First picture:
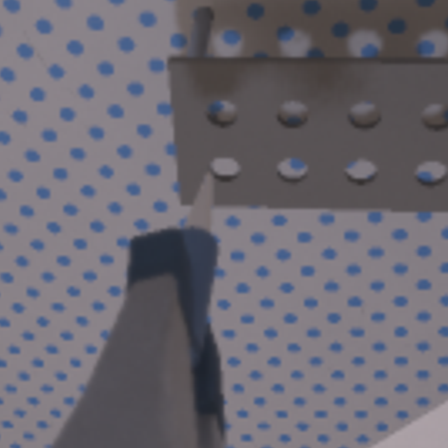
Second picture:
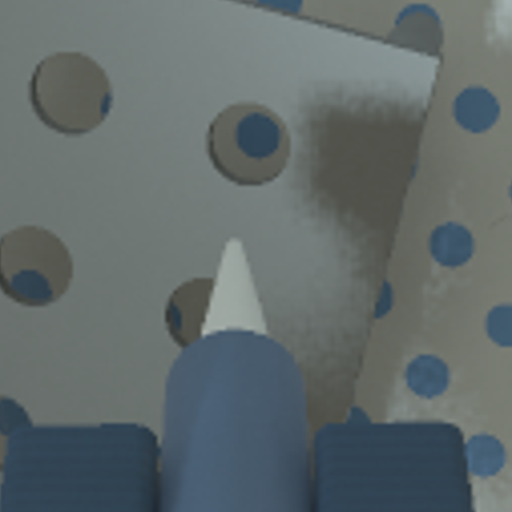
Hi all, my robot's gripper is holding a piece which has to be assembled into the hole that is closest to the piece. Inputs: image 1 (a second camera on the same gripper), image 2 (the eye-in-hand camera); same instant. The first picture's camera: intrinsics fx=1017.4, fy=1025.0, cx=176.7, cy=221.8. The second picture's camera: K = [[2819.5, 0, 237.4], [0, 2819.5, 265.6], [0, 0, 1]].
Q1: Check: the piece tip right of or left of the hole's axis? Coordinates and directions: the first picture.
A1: left
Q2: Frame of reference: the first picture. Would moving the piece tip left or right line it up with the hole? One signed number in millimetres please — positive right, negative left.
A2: 0.8
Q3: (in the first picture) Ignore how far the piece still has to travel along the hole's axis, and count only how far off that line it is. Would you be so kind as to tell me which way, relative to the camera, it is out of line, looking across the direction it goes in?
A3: Toward the camera
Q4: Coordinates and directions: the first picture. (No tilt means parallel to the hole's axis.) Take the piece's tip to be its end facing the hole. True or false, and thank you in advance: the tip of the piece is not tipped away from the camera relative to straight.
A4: False
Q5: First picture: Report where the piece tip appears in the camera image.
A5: x=209, y=175
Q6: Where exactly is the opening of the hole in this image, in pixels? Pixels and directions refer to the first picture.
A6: x=222, y=114
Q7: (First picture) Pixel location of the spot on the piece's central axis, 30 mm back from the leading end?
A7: x=194, y=242
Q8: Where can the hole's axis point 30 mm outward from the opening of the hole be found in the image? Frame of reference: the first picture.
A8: x=210, y=192
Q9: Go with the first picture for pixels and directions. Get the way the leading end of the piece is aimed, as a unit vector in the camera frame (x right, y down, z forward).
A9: [0.12, -0.48, 0.87]
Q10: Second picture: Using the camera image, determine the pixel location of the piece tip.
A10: x=234, y=246
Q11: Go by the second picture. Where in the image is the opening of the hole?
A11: x=248, y=144
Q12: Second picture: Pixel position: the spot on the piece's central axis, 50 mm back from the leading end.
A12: x=235, y=494
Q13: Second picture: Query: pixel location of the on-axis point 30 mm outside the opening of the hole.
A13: x=172, y=223
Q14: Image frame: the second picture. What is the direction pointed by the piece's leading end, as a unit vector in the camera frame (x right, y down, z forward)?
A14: [0.00, -0.33, 0.94]
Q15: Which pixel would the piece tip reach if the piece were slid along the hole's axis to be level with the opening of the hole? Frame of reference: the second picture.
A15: x=305, y=162
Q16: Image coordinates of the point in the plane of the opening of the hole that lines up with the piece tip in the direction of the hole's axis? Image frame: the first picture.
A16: x=221, y=95
